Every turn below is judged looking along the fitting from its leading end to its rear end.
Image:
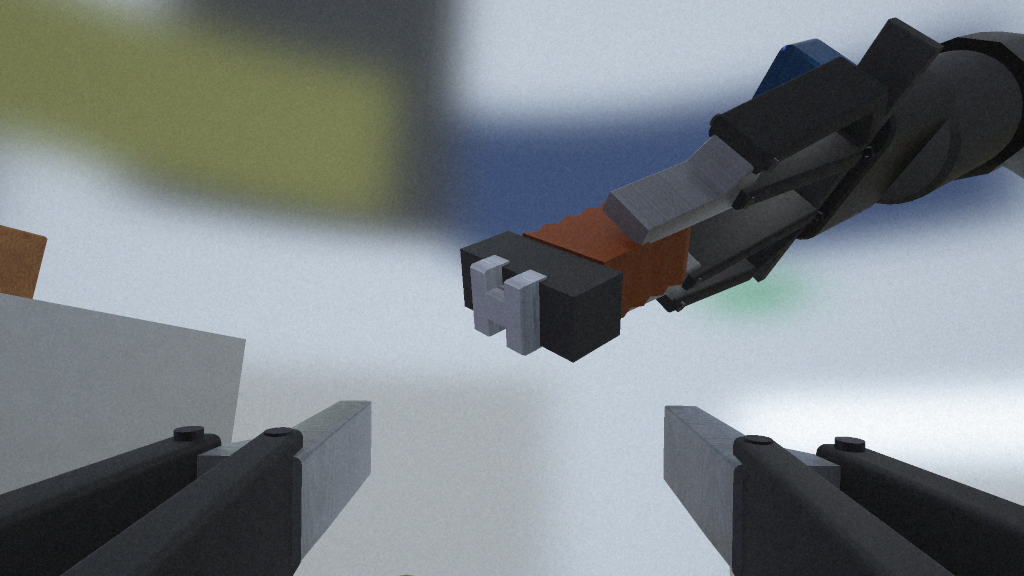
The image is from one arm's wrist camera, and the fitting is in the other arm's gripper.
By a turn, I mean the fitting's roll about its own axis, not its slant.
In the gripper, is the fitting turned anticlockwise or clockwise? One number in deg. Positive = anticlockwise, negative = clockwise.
26
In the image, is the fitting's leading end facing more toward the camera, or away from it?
toward
